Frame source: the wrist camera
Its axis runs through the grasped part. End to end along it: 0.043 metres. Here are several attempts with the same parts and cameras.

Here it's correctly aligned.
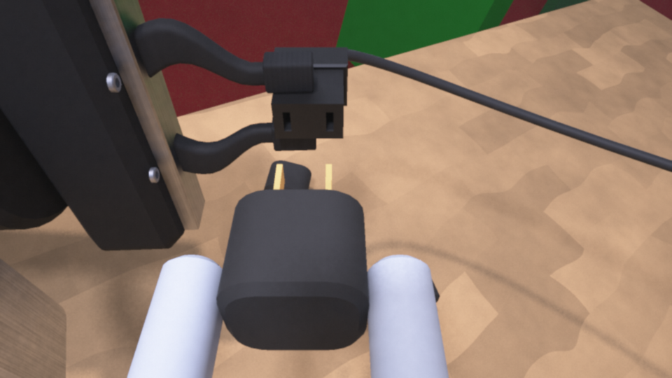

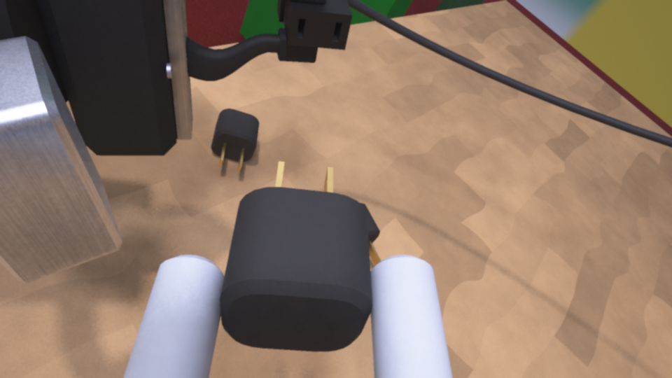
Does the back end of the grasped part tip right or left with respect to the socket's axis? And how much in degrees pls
9° left
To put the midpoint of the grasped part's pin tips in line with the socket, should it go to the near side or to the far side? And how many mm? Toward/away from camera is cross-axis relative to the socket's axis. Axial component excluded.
6 mm to the near side
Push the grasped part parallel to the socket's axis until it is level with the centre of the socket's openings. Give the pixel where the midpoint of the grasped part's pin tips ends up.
(287, 52)

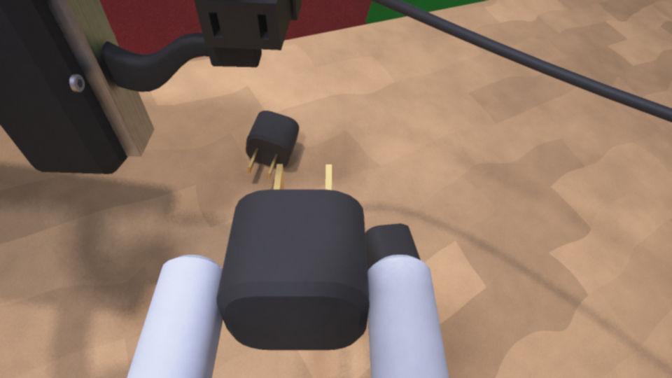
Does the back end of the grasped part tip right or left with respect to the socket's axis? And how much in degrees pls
4° right
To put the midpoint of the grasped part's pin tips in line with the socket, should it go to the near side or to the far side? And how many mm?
18 mm to the near side
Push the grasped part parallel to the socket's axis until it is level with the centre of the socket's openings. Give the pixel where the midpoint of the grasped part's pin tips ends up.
(316, 107)

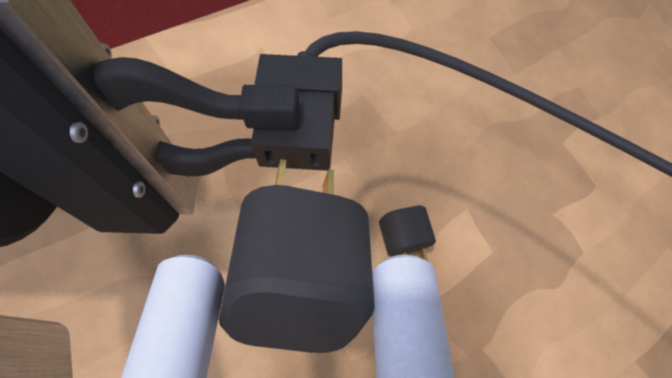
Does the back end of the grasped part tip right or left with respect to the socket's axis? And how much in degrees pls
1° right
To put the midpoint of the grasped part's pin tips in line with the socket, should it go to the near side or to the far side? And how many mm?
4 mm to the far side
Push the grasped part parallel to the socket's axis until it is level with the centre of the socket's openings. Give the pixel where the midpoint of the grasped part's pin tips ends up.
(307, 152)

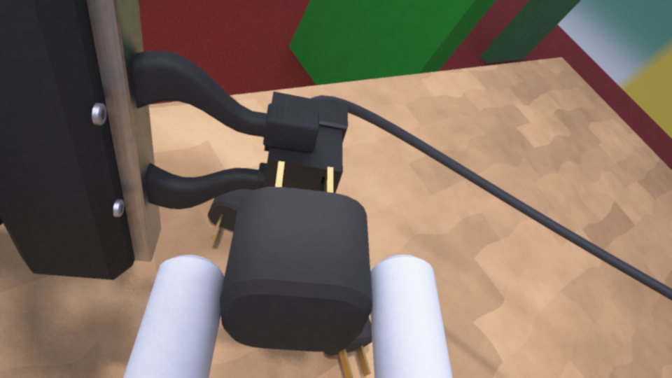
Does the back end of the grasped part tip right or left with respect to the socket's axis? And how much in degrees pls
0°
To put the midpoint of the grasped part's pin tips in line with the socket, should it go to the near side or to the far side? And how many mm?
8 mm to the far side
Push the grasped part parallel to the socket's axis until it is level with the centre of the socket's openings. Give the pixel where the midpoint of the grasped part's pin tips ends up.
(305, 161)

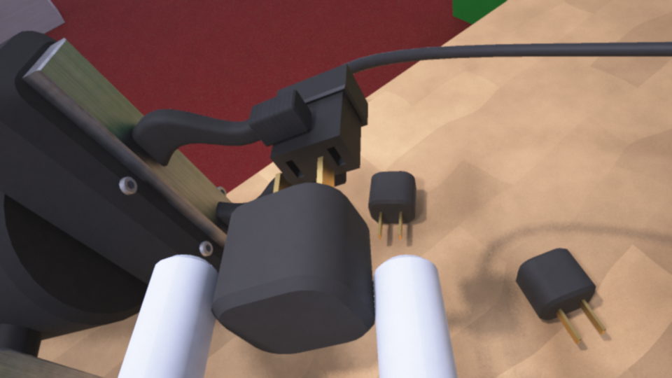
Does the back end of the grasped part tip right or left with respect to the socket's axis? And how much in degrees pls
3° right
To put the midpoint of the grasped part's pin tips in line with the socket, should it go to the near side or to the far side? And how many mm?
0 mm
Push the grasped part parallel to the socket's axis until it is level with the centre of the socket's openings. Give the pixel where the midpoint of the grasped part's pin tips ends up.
(306, 161)

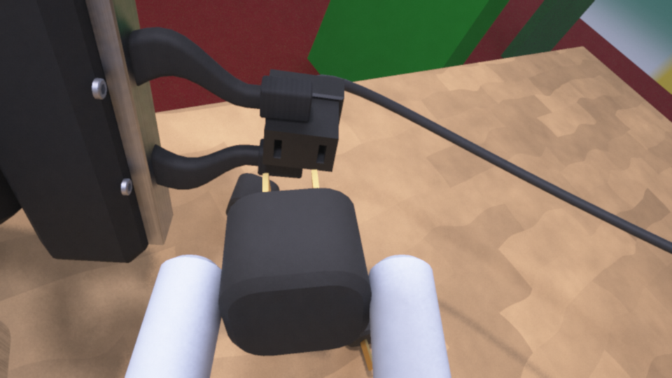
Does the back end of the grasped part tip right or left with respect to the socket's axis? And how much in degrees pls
6° right
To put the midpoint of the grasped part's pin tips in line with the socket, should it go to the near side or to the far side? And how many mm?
1 mm to the far side
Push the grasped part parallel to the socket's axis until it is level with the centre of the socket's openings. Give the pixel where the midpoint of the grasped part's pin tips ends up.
(294, 149)
